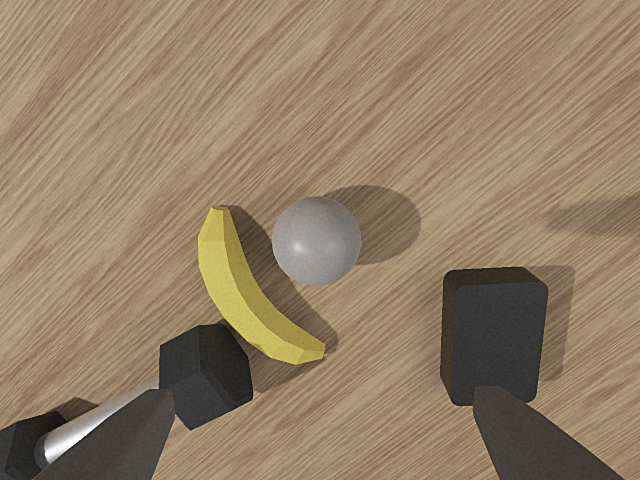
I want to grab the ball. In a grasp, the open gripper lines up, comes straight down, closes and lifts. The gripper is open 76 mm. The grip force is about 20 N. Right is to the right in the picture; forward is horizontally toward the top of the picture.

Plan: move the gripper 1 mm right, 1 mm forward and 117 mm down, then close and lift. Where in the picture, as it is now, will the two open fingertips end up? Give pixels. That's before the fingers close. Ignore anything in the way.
[251, 249] and [398, 248]

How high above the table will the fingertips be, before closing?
29 mm

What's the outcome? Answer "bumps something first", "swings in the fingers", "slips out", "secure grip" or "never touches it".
secure grip
